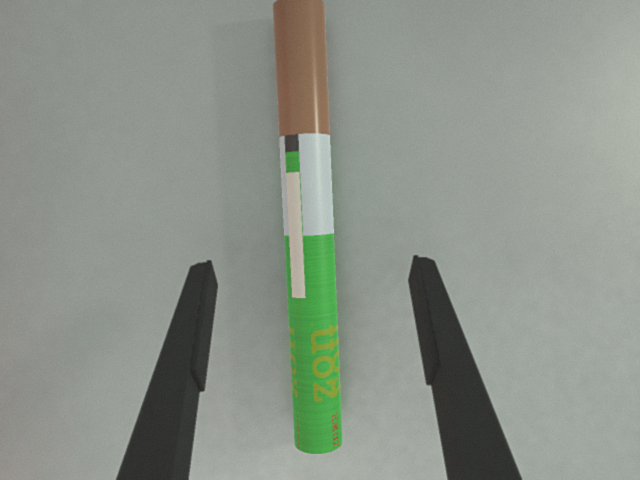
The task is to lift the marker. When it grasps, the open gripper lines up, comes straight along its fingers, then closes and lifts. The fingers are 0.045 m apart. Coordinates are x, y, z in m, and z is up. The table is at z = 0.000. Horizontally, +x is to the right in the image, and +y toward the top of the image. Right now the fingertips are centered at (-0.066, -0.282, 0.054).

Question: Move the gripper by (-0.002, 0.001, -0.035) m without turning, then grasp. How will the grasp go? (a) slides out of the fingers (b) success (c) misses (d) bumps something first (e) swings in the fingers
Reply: a
